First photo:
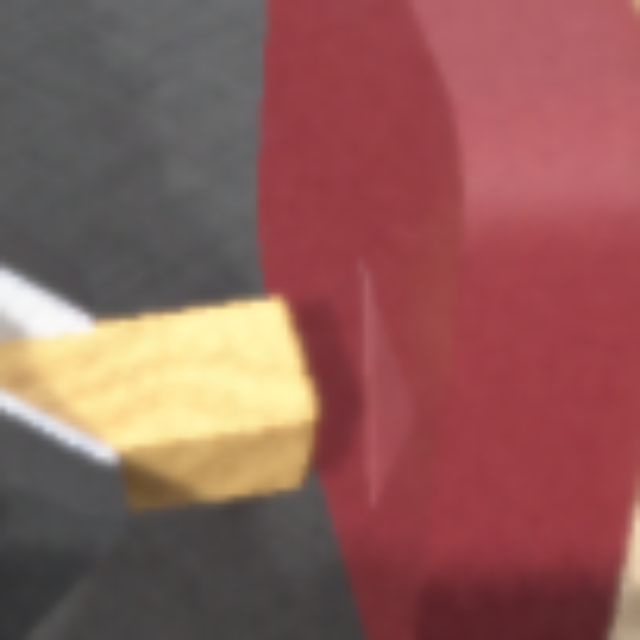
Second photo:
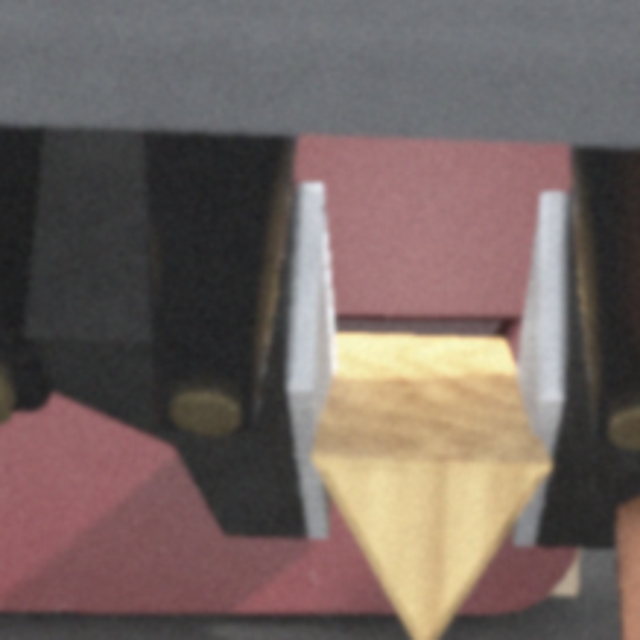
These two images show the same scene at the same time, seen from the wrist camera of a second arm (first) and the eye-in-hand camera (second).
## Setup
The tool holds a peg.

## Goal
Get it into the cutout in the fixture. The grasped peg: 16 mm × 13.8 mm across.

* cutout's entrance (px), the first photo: [381, 396]
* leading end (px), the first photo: [306, 400]
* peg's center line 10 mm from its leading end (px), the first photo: [185, 418]
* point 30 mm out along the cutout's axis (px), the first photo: [18, 420]
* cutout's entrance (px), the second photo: [417, 380]
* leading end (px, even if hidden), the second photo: [418, 385]
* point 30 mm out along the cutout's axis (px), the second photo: [418, 417]
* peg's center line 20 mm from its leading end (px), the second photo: [422, 432]
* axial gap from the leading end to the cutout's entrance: 6.3 mm
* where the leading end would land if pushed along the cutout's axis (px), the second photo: [418, 379]
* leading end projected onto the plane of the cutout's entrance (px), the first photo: [382, 395]
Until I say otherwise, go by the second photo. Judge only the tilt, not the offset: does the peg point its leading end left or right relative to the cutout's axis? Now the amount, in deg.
1° left
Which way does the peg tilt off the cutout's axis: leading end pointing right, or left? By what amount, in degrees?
1° left
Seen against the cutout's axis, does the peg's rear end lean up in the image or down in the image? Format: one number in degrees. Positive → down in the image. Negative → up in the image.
5
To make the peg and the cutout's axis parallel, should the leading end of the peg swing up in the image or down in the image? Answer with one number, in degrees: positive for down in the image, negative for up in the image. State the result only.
5
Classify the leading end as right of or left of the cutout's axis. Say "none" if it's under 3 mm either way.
none
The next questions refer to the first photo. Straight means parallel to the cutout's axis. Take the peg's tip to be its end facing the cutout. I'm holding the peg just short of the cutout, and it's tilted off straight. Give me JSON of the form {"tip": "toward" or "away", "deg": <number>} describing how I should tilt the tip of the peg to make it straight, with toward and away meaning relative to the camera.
{"tip": "away", "deg": 3}
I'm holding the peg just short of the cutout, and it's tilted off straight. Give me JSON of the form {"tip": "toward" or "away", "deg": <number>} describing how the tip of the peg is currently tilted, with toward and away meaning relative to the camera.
{"tip": "toward", "deg": 3}
